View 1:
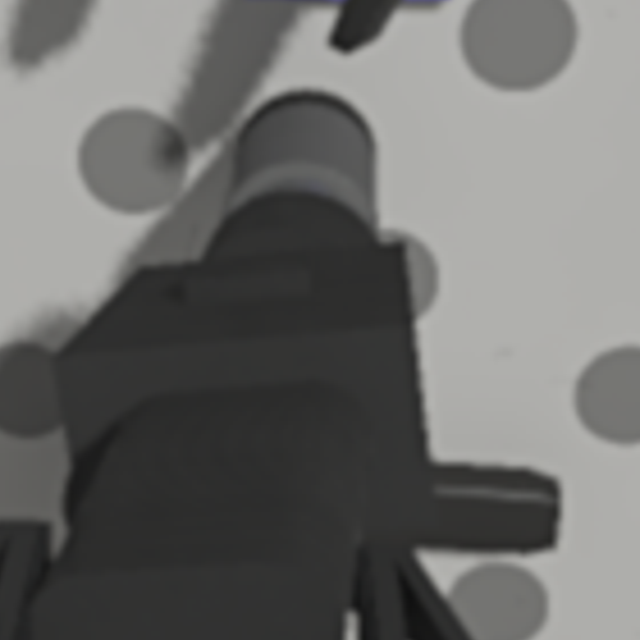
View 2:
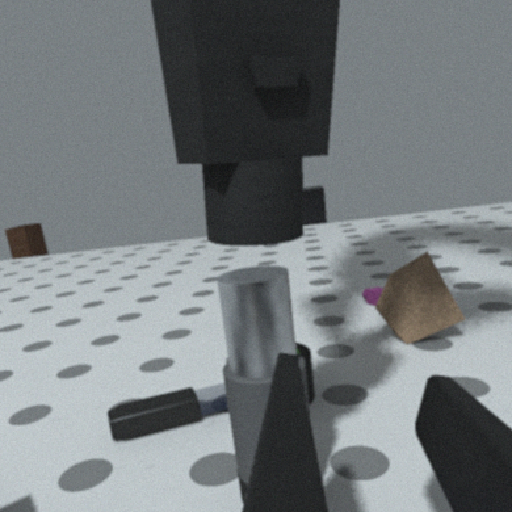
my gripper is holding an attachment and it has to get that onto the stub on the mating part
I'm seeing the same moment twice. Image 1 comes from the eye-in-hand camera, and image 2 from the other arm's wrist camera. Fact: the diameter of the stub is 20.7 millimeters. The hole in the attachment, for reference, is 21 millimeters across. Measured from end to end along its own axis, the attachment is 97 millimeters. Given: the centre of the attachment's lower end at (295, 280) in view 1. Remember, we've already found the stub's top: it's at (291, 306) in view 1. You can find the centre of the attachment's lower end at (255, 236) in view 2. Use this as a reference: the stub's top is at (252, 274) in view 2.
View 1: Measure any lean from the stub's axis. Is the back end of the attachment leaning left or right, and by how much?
Left, 4°

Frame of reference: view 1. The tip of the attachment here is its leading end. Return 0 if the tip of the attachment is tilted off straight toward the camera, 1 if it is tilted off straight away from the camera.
1

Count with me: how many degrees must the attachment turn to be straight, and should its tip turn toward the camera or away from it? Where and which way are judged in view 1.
3 degrees, toward the camera.

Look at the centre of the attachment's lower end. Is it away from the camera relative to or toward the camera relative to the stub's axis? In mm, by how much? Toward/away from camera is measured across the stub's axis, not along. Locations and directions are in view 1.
Toward, 8.3 mm

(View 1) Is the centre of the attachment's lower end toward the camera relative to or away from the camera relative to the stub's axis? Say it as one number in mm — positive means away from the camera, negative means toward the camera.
-8.3
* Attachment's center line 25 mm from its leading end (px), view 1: (275, 342)
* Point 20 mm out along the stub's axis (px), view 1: (286, 362)
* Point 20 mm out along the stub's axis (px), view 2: (243, 203)
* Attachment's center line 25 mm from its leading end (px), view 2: (250, 136)
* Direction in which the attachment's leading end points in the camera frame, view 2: [0.06, 0.94, 0.33]
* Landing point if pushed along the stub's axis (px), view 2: (260, 279)
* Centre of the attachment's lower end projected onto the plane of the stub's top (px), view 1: (297, 251)

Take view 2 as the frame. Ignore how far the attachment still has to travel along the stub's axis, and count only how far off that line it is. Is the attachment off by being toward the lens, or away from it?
Toward the lens, 8.0 mm.
